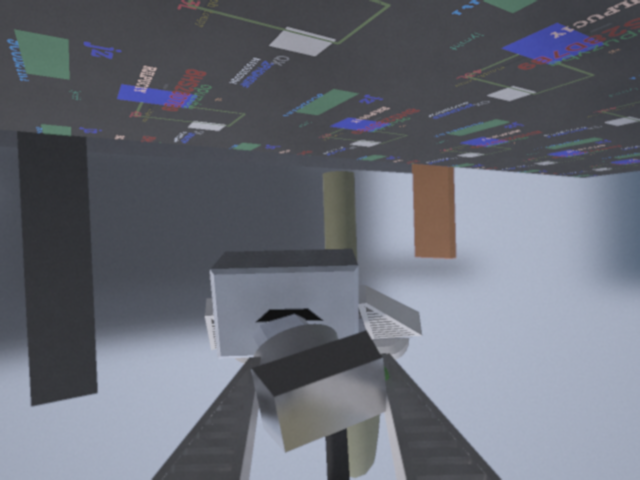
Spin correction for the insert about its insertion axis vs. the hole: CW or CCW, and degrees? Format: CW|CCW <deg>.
CW 7
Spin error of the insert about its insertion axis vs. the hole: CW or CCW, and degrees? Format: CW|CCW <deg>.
CCW 7
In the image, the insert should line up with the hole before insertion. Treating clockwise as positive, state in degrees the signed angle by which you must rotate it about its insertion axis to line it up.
+7°
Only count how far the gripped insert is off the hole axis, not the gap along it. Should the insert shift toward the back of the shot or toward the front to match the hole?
Toward the front
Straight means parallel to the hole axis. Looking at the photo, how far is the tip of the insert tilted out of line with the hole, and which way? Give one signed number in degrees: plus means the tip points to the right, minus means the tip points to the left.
-21°
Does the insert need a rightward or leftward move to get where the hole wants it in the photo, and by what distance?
Rightward, 3 mm
